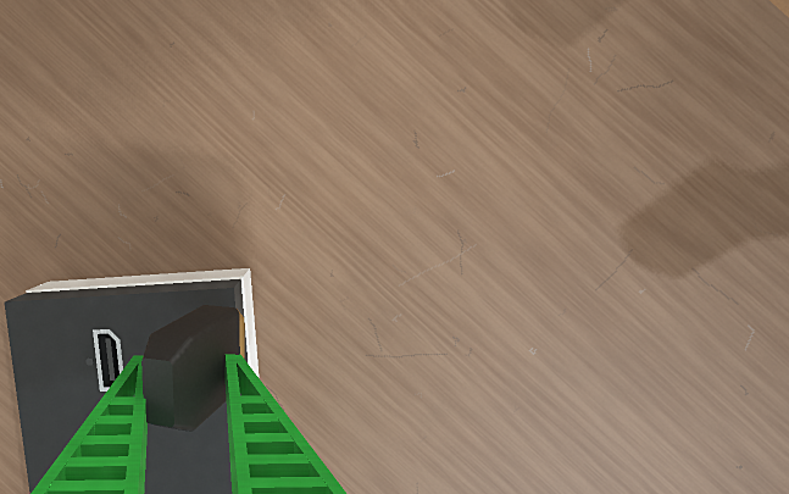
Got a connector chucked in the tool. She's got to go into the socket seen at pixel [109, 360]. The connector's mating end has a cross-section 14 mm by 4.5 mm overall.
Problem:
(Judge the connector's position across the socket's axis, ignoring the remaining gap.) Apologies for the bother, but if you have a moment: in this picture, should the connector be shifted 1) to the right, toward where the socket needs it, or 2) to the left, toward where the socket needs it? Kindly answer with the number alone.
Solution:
2
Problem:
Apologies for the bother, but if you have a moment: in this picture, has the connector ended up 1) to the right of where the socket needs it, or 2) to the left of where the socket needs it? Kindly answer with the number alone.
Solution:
1
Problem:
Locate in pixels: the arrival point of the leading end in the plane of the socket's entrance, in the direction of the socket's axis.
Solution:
(239, 329)
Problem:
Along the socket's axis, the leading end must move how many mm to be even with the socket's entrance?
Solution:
7.2 mm
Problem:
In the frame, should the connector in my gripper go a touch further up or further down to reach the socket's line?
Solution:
down
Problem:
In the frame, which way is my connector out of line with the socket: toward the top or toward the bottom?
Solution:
top
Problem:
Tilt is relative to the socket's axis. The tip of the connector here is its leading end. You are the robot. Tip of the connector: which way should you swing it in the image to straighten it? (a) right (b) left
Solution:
b
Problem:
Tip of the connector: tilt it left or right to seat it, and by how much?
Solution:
Left by 14°
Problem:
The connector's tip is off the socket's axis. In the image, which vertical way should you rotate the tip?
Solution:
Down
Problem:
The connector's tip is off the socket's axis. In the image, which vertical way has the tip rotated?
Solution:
Up
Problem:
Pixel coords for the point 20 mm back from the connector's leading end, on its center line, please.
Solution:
(200, 362)
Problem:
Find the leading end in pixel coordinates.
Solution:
(235, 336)
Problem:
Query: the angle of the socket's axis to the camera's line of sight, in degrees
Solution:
24
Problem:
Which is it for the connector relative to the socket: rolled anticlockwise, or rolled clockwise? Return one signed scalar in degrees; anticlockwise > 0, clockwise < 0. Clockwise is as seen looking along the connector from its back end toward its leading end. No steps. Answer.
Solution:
-5
